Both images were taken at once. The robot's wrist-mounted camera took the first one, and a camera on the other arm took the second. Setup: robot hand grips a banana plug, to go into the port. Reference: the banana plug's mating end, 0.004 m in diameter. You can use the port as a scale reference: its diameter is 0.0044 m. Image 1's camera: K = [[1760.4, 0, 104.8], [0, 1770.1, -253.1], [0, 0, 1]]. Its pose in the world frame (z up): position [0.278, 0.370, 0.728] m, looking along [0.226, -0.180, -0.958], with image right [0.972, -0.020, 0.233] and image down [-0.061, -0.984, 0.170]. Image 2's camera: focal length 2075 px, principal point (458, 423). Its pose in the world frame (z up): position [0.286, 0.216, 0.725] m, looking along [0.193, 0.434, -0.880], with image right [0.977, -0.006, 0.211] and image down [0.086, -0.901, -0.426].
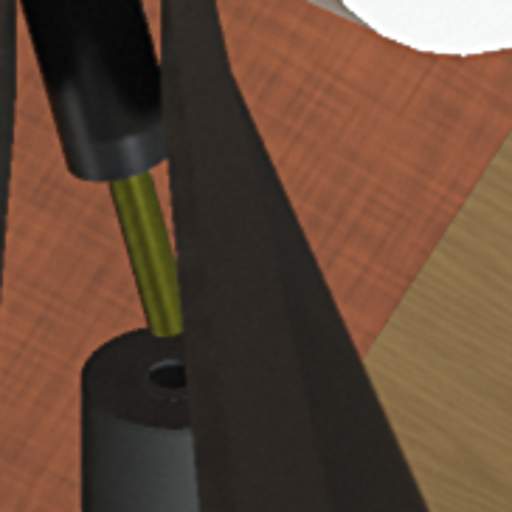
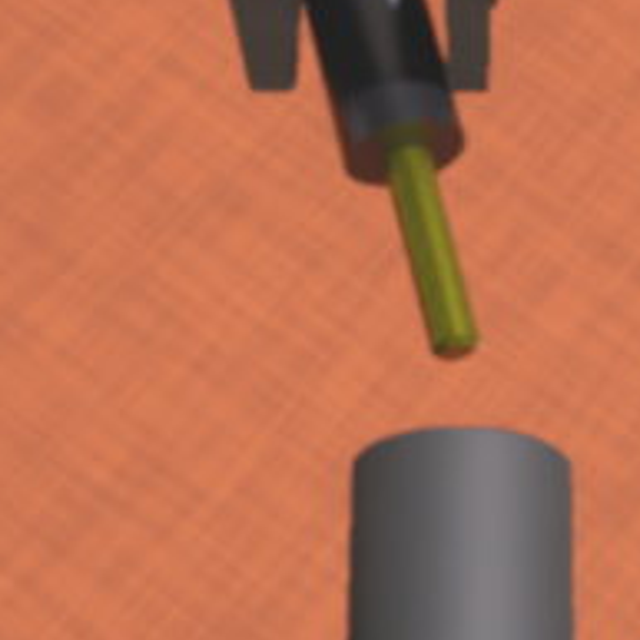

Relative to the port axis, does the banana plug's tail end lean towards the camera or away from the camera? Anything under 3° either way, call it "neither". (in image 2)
neither
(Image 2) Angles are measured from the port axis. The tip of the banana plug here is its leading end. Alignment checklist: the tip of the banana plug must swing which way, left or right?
left
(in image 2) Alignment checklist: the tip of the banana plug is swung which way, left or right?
right
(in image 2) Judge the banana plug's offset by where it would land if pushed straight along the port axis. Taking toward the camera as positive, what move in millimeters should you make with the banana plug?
-4.3 mm
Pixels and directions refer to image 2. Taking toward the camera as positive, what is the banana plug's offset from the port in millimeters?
4.3 mm
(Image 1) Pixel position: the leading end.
(171, 328)
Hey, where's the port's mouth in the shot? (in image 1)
(172, 374)
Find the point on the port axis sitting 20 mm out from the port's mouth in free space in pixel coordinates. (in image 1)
(173, 179)
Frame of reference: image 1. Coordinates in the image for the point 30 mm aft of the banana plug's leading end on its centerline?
(88, 26)
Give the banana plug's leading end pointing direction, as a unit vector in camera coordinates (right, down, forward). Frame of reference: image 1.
[0.25, 0.94, 0.24]
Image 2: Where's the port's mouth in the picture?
(461, 464)
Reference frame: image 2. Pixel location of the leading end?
(457, 353)
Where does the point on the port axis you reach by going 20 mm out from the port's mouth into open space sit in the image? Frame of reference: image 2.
(463, 234)
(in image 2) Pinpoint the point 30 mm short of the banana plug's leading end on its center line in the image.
(372, 29)
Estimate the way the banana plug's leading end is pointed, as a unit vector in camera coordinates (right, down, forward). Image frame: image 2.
[0.23, 0.90, -0.36]
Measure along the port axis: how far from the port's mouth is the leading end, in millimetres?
7.6 mm
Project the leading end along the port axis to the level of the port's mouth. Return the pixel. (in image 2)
(456, 444)
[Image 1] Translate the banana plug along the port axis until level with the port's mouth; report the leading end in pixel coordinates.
(170, 402)
